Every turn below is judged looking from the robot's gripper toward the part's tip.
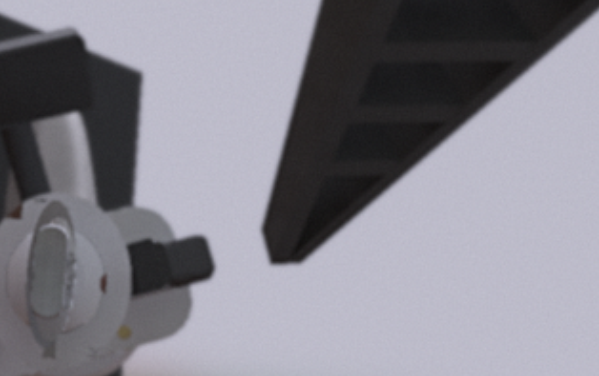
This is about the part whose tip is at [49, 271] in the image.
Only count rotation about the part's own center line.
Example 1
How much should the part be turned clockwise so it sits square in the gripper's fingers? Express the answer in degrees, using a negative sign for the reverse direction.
20
